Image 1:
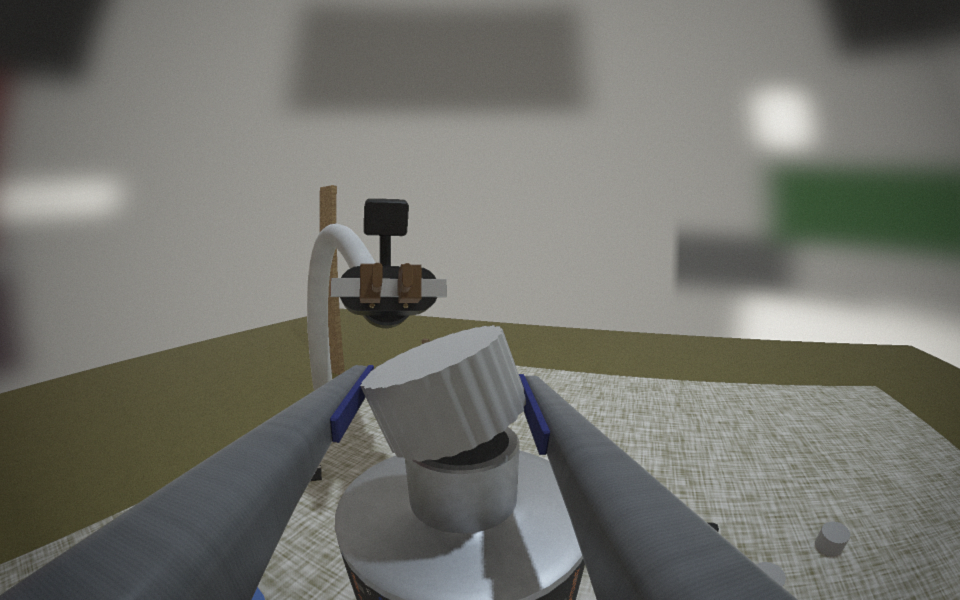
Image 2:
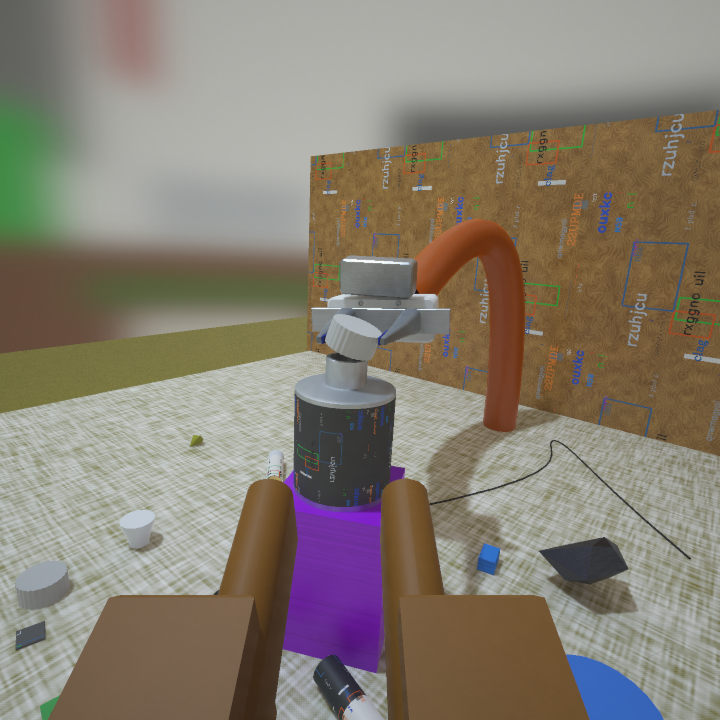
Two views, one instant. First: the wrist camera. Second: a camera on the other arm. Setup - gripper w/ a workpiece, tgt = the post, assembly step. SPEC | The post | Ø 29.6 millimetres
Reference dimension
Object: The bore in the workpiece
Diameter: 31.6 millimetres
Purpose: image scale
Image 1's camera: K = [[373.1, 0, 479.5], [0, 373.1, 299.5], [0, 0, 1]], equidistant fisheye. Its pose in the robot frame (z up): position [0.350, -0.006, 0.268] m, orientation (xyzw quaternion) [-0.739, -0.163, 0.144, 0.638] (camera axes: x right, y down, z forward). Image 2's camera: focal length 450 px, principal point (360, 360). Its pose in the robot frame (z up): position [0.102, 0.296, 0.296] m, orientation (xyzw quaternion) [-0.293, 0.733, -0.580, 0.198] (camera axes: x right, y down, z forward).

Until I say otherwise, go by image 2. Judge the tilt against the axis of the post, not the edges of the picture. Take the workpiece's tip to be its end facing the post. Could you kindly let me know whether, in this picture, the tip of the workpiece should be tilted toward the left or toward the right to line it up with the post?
The tip should be tilted toward the right.
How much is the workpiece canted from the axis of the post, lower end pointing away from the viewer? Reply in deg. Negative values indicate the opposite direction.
8
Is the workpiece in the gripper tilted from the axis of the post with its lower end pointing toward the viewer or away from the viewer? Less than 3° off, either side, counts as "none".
Away
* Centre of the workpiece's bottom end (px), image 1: (457, 419)
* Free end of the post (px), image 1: (461, 439)
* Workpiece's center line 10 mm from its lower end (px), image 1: (442, 384)
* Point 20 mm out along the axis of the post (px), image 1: (459, 366)
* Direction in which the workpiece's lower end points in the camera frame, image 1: [0.34, 0.93, 0.11]
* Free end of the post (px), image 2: (347, 356)
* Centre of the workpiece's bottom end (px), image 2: (348, 348)
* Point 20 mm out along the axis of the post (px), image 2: (348, 328)
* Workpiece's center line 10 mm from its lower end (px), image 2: (354, 335)
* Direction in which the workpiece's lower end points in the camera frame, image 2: [-0.36, 0.86, 0.35]
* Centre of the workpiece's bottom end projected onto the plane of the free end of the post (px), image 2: (348, 356)
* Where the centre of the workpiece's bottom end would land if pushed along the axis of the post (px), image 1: (457, 441)
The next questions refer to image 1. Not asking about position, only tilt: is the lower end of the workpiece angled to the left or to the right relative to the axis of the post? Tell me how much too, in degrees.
20° right
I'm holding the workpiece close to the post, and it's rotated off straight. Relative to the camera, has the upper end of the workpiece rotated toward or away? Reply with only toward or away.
away
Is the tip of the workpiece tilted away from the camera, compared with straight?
No
